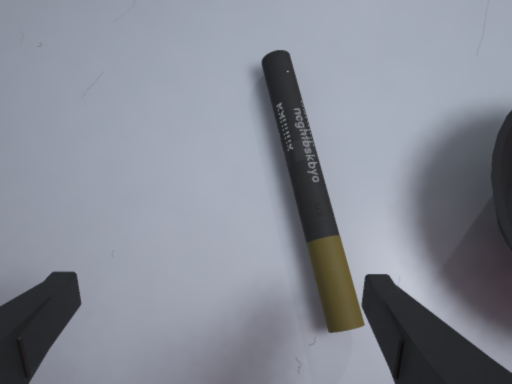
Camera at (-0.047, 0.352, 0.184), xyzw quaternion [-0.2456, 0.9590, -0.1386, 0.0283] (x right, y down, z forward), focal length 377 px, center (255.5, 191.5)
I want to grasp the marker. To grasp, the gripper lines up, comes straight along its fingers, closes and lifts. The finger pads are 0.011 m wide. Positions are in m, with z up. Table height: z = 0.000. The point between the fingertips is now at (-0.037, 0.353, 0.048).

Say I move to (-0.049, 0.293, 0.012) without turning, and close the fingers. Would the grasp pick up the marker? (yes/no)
yes

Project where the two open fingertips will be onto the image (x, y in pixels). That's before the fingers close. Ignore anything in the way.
(210, 187) and (416, 189)

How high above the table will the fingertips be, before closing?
0.012 m

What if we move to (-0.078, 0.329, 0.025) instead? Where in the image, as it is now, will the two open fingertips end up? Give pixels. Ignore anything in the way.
(223, 287) and (462, 289)

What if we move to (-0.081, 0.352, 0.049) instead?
(193, 350) and (488, 352)

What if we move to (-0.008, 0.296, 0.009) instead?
(135, 156) and (334, 159)

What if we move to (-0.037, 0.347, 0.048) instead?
(91, 270) and (370, 273)

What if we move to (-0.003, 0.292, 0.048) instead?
(103, 106) and (349, 109)

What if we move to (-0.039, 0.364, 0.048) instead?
(67, 318) and (356, 320)

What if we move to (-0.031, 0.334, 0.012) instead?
(129, 246) and (345, 248)
